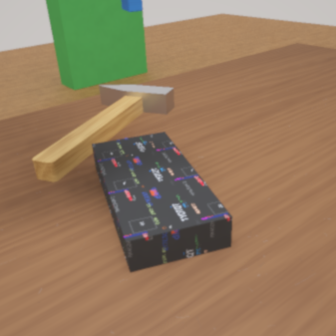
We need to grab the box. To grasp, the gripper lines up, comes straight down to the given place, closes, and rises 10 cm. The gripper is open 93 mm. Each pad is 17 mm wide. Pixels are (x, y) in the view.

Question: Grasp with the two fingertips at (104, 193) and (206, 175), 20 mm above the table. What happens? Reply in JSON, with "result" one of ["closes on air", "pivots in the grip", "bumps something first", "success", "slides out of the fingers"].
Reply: {"result": "success"}
